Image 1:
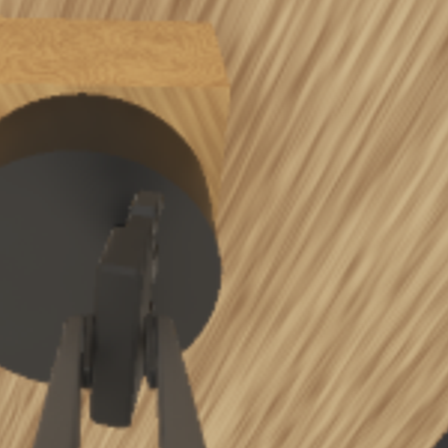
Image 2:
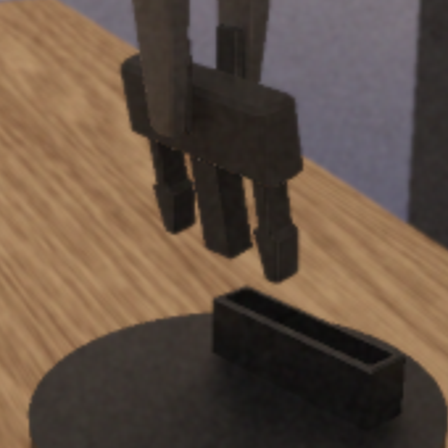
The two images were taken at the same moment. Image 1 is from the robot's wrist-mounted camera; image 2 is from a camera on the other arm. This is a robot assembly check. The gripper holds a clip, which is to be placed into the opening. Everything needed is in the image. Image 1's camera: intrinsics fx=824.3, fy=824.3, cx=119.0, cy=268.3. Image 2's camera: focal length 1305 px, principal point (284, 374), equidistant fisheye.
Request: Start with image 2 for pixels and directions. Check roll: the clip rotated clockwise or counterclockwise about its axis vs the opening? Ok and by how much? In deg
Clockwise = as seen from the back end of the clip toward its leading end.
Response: 2° clockwise

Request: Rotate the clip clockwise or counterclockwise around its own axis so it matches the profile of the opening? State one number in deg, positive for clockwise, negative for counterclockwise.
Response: -2
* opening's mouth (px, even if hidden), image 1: (131, 316)

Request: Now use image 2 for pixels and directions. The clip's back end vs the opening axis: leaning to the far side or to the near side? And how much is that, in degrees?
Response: 8° to the near side
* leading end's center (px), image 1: (145, 254)
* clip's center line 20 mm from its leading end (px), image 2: (213, 152)

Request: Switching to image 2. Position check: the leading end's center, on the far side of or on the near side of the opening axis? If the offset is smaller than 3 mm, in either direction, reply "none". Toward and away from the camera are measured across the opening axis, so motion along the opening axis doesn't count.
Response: far side

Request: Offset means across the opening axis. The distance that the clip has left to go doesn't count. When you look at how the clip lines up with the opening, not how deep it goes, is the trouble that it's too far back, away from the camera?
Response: Yes

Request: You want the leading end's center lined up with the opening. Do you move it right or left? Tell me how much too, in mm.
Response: 13.6 mm right

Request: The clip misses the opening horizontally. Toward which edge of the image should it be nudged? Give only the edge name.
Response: right

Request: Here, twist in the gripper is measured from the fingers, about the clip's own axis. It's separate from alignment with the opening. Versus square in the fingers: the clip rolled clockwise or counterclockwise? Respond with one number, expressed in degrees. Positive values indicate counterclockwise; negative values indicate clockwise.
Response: -3
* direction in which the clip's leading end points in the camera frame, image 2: [0.11, 0.80, 0.59]
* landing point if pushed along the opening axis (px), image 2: (229, 281)
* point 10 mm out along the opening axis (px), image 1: (131, 343)
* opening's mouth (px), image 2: (305, 324)
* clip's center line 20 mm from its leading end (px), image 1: (128, 308)
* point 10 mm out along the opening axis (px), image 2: (306, 271)
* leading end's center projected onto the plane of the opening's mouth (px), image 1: (145, 239)
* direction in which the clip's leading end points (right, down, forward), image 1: [0.20, -0.55, 0.81]
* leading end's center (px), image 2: (229, 249)
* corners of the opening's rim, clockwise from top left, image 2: (222, 297), (246, 287), (394, 354), (370, 366)

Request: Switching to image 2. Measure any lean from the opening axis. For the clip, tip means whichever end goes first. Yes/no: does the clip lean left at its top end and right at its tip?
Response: yes

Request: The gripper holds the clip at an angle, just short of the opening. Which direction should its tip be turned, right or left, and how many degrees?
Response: Left, 8 degrees
